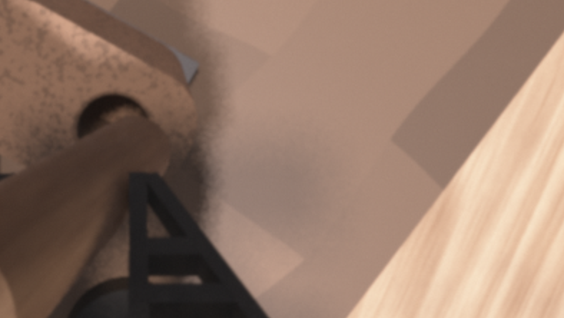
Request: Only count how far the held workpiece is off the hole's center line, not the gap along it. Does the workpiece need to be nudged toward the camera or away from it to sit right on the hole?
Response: Toward it
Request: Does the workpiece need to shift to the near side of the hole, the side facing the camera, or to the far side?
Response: near
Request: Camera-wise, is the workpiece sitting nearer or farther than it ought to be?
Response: farther
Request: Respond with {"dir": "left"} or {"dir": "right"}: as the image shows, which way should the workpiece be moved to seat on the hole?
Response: {"dir": "left"}
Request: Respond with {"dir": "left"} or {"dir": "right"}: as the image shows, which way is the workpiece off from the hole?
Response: {"dir": "right"}
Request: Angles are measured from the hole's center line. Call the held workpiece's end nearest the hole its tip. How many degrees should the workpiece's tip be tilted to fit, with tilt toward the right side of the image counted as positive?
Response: -12°
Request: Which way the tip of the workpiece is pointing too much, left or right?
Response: It points too much to the right.
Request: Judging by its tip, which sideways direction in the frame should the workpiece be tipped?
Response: Left
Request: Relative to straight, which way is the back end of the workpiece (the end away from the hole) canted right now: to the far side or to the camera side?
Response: Camera side
